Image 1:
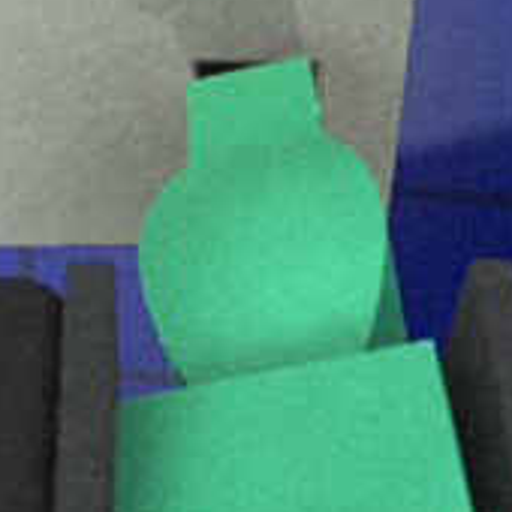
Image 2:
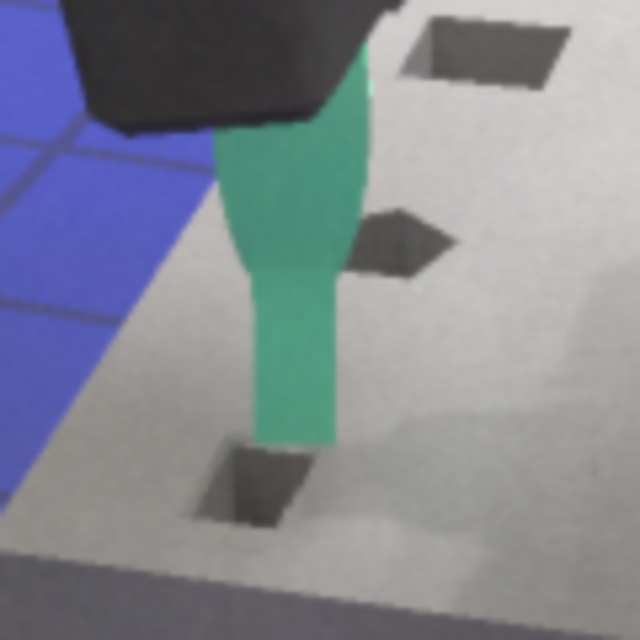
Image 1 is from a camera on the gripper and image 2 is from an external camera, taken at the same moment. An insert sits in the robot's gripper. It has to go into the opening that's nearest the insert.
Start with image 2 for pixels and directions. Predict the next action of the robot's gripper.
Turn the insert 15 degrees clockwise, as seen from its tail end. Shift the insert 2.7 mm to the left. Then guide it straight in.
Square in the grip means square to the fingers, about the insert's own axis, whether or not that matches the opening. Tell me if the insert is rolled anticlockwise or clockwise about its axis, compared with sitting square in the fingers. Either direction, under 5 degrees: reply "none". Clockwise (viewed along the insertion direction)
anticlockwise
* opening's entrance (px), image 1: [257, 96]
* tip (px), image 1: [254, 96]
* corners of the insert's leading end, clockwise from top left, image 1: [190, 81], [304, 55], [317, 112], [206, 136]
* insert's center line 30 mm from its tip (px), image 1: [286, 404]
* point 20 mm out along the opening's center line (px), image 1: [285, 262]
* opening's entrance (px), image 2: [252, 481]
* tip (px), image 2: [296, 410]
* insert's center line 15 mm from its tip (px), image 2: [293, 175]
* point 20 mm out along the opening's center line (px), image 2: [242, 175]
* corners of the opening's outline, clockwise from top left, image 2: [231, 438], [313, 449], [273, 525], [189, 513]
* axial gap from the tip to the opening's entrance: 4.7 mm
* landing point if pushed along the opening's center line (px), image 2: [297, 480]
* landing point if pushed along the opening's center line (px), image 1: [249, 64]
